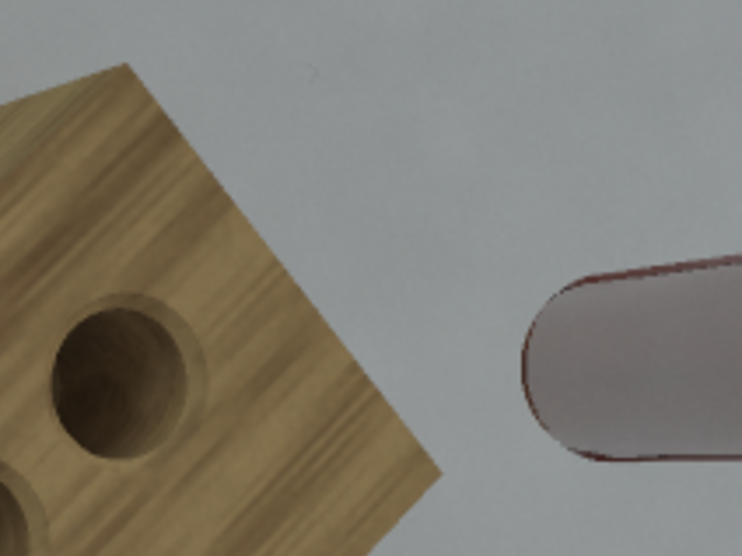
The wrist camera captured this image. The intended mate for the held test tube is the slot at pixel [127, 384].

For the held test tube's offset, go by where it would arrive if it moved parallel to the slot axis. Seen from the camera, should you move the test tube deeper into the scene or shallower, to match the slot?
Shallower
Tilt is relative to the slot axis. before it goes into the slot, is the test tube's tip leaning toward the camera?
no
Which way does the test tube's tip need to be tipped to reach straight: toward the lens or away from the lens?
Toward the lens, by 3.4°.
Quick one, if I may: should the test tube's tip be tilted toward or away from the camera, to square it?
Toward
